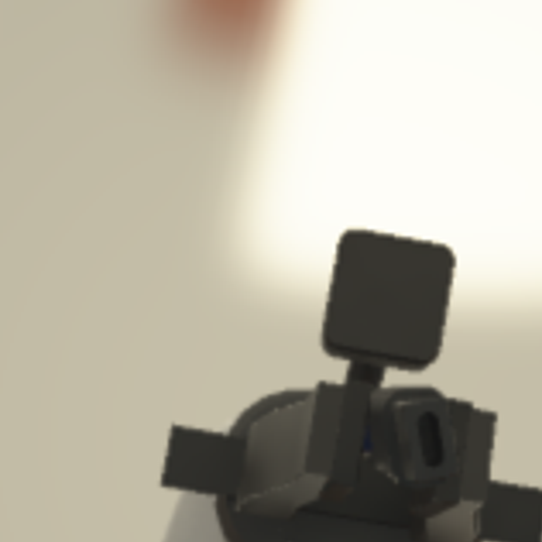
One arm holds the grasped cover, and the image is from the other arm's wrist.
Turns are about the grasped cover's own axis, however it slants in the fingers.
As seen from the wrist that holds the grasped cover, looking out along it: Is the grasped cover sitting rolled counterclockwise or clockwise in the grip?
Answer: Clockwise

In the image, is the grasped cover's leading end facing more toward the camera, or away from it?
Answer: Toward
